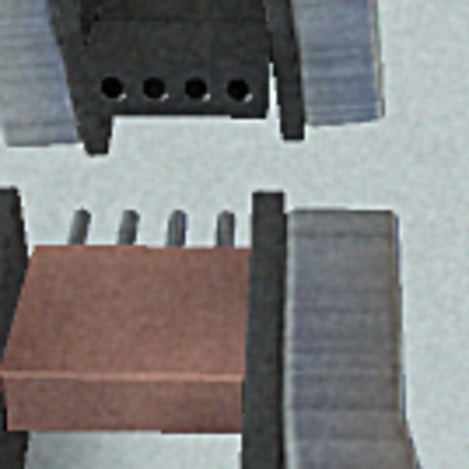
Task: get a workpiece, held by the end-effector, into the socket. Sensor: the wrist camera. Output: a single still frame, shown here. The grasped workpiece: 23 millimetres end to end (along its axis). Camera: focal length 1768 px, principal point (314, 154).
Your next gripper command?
It's lined up and straight, so slide it straight in.
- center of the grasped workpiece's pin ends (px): (154, 218)
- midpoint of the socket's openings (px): (175, 90)
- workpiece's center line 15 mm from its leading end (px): (135, 332)
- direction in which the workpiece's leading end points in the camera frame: [0.00, -0.47, 0.89]
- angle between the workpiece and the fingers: 17°
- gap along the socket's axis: 21.4 mm
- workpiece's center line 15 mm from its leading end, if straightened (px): (135, 332)
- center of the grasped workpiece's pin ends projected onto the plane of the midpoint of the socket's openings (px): (175, 90)
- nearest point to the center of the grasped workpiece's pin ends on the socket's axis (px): (154, 218)
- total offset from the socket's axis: 0.0 mm
